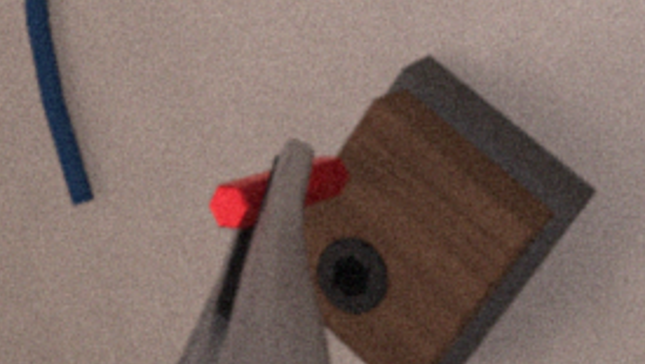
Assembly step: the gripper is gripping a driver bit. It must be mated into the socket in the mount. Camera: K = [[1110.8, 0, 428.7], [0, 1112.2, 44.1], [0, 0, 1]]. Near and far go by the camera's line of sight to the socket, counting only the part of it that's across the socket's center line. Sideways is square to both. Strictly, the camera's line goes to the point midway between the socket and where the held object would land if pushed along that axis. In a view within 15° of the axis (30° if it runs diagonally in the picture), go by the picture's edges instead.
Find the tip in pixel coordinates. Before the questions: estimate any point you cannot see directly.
(332, 174)
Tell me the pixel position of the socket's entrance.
(350, 276)
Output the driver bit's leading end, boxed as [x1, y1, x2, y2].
[317, 158, 348, 191]
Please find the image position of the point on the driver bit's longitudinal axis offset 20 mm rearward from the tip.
(269, 194)
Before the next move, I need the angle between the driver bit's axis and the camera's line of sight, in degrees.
32
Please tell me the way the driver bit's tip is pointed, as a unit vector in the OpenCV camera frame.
[0.44, -0.05, 0.90]
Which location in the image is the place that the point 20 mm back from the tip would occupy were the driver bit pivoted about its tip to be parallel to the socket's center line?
(275, 199)
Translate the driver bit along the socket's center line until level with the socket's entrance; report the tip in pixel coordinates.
(340, 171)
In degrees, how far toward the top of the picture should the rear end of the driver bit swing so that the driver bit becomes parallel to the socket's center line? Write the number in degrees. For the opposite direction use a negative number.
-4
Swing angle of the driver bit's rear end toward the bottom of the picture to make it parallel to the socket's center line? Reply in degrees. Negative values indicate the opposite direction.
+4
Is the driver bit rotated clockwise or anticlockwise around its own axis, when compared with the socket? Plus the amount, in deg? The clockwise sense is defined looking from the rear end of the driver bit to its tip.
23° clockwise
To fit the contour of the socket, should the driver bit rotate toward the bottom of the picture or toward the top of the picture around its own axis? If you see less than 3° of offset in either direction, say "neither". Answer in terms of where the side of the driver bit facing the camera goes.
Up
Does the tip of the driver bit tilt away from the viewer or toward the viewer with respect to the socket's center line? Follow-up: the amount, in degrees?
2° toward
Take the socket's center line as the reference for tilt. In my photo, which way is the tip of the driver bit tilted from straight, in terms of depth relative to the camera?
Toward the camera
